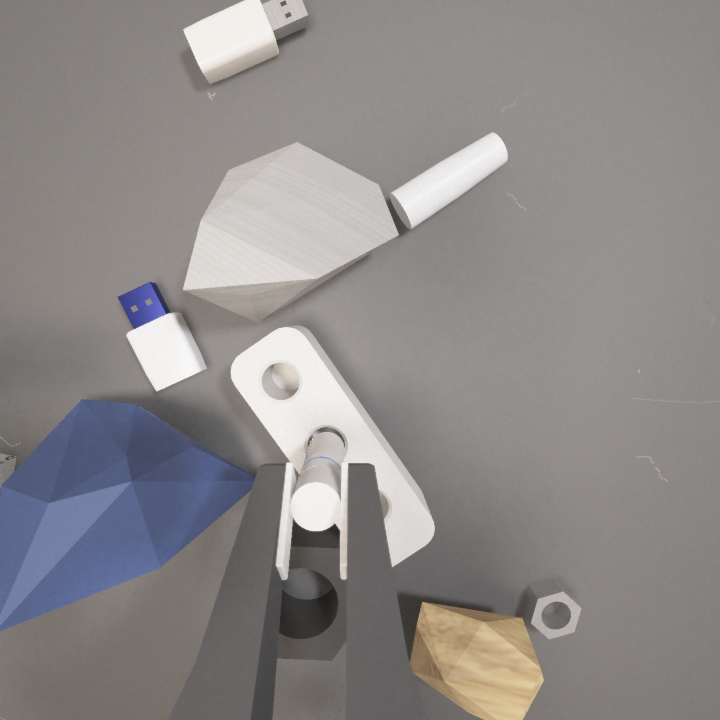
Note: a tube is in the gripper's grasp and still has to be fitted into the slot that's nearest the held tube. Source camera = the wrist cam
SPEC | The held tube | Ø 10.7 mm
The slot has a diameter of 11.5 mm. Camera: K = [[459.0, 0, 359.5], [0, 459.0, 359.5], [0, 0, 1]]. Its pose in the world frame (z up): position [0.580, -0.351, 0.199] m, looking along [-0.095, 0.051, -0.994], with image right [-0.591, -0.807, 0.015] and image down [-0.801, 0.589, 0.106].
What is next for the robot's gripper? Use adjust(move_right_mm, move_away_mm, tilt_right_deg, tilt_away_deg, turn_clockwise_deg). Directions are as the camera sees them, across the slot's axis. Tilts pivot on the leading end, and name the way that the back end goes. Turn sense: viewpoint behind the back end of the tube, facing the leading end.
adjust(-0.3, 0.0, 0, 0, 0)
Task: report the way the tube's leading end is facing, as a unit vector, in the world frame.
[0.00, 0.00, -1.00]
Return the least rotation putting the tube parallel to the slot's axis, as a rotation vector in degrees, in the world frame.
[0, 0, 0]
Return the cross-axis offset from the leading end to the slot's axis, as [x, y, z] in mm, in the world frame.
[0.2, 0.2, 0.0]
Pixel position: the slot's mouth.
(326, 446)
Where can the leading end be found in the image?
(326, 448)
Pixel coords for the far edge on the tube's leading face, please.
(323, 463)
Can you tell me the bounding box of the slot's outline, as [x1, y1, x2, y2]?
[307, 427, 344, 464]
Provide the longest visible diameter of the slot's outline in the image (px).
38
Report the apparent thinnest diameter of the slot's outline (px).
36
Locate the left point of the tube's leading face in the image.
(311, 445)
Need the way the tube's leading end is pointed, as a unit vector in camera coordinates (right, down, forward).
[-0.02, -0.11, 0.99]
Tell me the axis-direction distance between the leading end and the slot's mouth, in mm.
1.8
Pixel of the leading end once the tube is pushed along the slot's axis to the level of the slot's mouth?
(327, 446)
